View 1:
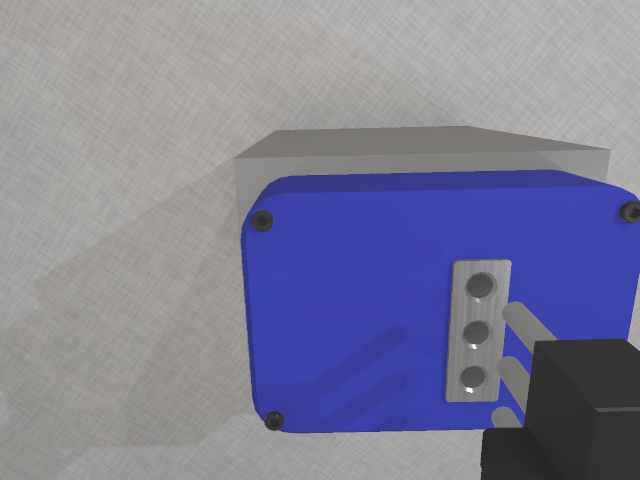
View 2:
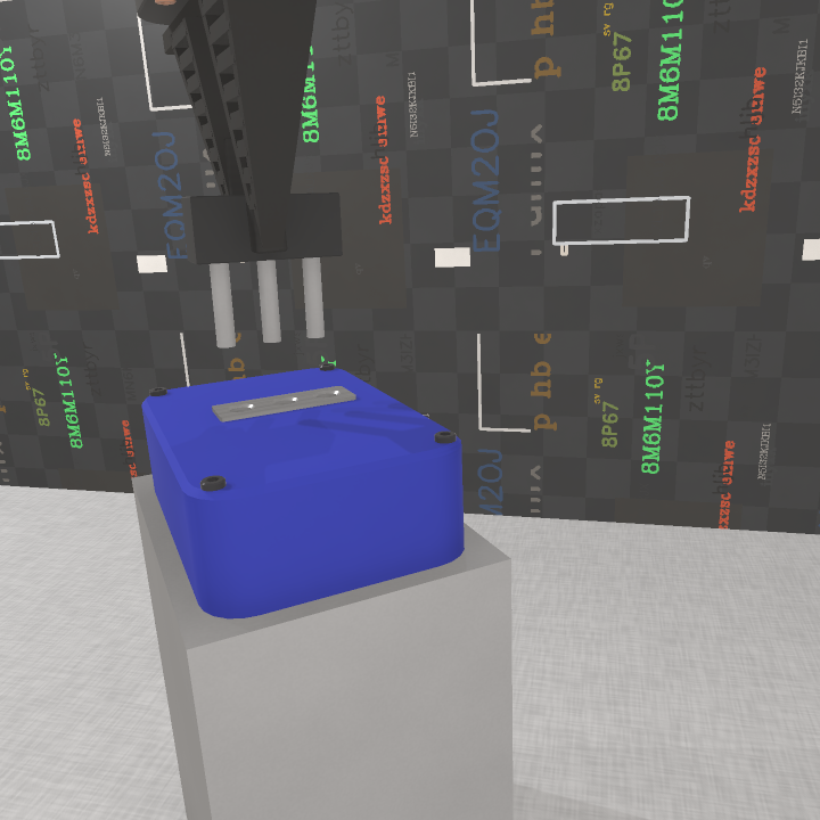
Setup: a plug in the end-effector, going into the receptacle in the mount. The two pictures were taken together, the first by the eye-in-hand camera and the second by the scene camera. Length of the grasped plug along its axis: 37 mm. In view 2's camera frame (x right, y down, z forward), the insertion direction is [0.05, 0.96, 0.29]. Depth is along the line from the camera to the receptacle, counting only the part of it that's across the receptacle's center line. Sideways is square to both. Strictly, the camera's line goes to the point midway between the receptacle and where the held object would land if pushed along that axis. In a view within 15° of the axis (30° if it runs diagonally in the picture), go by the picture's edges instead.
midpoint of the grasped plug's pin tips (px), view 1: (507, 366)
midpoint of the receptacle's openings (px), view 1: (477, 334)
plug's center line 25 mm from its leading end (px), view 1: (573, 459)
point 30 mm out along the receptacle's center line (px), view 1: (532, 416)
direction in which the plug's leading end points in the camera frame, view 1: [-0.01, -0.31, 0.95]
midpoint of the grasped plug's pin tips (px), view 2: (272, 341)
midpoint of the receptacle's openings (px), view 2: (284, 400)
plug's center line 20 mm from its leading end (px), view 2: (266, 264)
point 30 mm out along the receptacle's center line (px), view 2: (273, 289)
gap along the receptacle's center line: 16.4 mm
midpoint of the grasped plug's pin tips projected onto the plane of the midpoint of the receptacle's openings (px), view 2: (278, 401)
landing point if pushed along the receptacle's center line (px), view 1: (481, 328)

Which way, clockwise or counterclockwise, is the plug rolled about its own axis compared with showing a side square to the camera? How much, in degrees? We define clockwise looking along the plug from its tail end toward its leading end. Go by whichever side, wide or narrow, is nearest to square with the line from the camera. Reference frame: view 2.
counterclockwise, 14°

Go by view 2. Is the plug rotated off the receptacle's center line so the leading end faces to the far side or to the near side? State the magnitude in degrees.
near side, 1°
